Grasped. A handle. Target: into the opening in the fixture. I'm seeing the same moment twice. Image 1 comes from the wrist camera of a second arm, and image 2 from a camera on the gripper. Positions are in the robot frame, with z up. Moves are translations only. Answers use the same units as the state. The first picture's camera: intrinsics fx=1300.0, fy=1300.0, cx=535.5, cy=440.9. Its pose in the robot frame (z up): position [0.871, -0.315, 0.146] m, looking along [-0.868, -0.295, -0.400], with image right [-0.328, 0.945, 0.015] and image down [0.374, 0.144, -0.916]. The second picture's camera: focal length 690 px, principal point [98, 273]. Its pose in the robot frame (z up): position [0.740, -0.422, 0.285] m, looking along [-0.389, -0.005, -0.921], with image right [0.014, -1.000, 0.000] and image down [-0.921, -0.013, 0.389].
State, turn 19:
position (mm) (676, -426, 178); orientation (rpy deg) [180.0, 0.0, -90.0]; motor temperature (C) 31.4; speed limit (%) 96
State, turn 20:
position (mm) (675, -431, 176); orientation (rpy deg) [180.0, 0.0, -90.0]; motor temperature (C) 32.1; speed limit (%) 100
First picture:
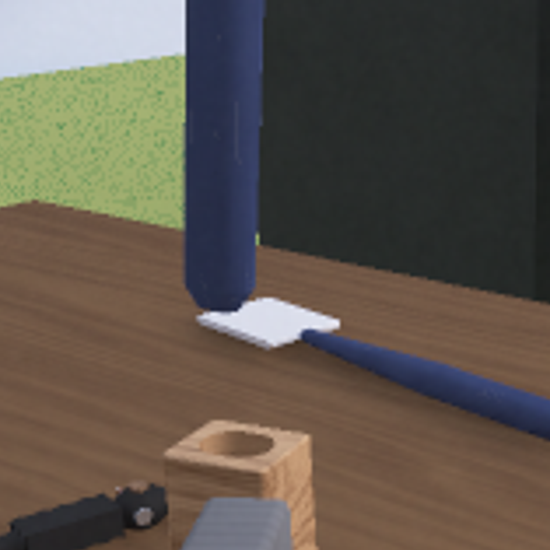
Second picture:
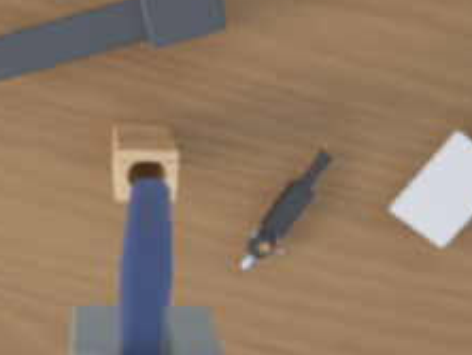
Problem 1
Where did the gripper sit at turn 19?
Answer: (676, -426, 178)

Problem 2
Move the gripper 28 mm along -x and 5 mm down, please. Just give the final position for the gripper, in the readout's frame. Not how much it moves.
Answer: (647, -431, 171)
